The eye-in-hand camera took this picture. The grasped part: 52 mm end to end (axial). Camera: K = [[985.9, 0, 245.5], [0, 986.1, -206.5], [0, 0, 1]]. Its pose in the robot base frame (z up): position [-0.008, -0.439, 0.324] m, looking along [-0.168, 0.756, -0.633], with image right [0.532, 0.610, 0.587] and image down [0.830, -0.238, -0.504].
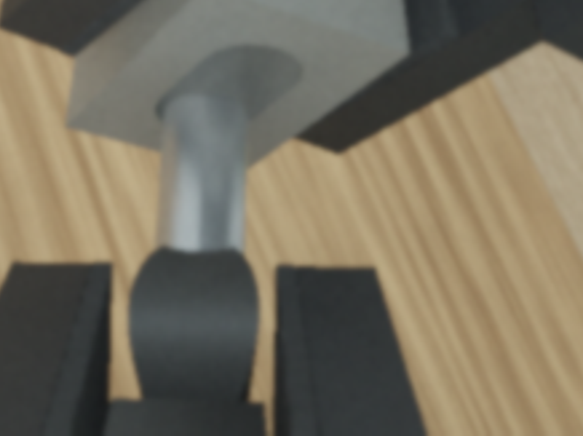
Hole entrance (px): (226, 92)
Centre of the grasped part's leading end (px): (206, 130)
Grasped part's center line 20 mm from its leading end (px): (197, 313)
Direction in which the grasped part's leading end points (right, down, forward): [0.02, -0.73, 0.68]
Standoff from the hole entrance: 2.2 mm
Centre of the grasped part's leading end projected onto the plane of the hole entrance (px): (207, 113)
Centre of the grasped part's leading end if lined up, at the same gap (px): (226, 109)
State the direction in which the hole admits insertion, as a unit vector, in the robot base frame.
[-0.70, 0.71, -0.09]
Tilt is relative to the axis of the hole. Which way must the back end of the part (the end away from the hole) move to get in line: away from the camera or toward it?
Toward it
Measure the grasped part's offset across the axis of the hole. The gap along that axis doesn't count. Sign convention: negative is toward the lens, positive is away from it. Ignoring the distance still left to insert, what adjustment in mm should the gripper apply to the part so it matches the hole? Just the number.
-5.2
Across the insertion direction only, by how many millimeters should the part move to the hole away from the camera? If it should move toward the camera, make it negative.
-5.2 mm
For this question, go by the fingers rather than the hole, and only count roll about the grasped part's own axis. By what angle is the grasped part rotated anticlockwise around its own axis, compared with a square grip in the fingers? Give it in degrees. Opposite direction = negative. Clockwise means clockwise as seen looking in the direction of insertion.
0
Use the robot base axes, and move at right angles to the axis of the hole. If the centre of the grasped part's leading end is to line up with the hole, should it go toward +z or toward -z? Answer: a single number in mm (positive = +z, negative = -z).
5.6
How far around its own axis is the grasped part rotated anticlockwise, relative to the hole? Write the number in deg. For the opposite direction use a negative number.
29
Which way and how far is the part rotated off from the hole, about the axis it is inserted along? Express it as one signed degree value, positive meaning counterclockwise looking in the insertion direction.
+29°
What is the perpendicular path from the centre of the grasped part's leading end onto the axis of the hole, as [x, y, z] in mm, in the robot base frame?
[-1.1, -0.4, 5.6]
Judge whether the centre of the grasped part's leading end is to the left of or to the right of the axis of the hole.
Left
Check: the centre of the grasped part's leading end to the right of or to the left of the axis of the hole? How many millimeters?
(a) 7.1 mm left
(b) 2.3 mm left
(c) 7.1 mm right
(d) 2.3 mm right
b
